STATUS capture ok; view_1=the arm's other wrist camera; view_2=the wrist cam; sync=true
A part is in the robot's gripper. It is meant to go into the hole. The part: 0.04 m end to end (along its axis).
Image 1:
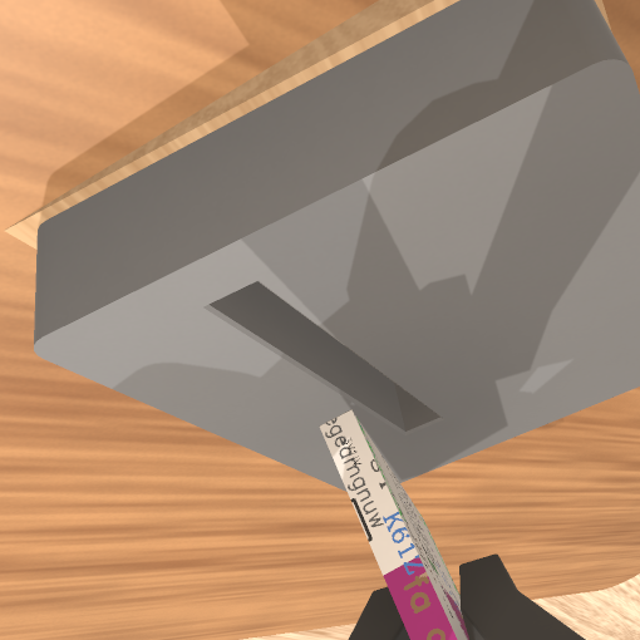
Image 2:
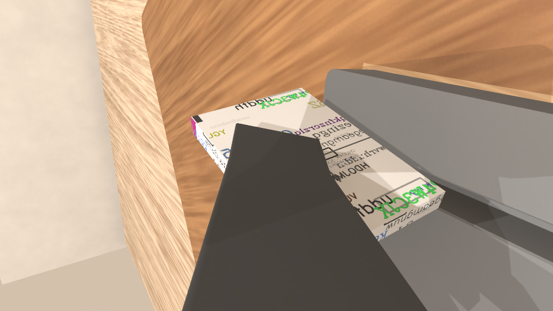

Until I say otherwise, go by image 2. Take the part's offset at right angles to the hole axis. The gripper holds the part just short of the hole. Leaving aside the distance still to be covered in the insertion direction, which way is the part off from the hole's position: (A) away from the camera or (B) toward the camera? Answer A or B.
A

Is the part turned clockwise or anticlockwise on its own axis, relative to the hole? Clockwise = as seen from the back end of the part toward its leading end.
Clockwise

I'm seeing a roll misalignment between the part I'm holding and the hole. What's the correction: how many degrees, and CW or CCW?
14° CCW
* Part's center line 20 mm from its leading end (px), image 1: [424, 576]
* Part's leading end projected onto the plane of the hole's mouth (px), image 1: [371, 438]
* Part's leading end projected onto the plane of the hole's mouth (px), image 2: [378, 135]
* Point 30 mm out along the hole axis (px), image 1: [383, 555]
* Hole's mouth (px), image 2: [449, 198]
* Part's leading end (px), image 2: [358, 137]

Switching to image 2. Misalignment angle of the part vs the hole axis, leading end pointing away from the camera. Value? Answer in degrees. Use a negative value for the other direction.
-7

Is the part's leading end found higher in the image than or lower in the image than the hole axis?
Higher

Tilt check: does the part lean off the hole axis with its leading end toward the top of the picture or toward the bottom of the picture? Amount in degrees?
10° up
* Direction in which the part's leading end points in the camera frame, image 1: [-0.44, -0.72, 0.53]
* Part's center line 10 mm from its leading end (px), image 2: [332, 147]
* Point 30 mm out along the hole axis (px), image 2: [368, 222]
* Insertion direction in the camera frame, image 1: [-0.25, -0.82, 0.52]
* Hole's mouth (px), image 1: [346, 373]
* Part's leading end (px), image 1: [379, 479]
